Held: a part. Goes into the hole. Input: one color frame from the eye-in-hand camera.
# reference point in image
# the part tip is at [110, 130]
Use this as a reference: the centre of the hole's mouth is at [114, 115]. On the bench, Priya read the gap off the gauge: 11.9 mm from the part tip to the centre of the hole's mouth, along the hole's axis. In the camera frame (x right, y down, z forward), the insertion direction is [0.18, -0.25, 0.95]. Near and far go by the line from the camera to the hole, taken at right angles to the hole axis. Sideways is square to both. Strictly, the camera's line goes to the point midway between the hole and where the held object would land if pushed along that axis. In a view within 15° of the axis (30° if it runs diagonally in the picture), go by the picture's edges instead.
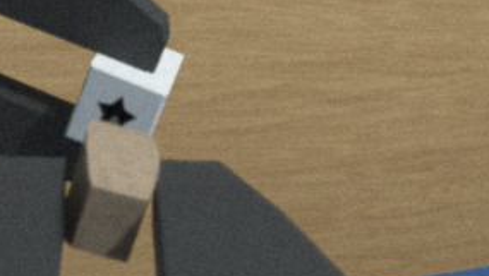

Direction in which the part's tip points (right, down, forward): [0.01, -0.26, 0.96]
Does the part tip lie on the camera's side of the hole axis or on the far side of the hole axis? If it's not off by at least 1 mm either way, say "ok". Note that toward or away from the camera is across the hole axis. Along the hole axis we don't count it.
Camera's side
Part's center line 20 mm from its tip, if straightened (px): [81, 183]
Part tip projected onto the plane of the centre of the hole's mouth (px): [124, 105]
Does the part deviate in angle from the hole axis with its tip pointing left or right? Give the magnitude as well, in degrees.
9° left
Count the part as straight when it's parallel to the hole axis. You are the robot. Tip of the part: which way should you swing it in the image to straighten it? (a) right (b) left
a
